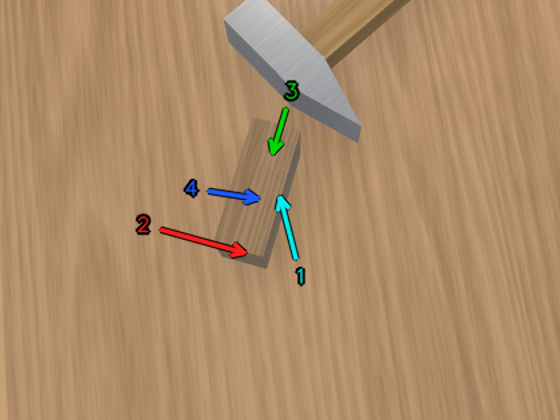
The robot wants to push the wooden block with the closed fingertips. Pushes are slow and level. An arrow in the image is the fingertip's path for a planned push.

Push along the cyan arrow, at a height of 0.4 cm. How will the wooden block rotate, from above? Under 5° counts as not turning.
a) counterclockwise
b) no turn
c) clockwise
a
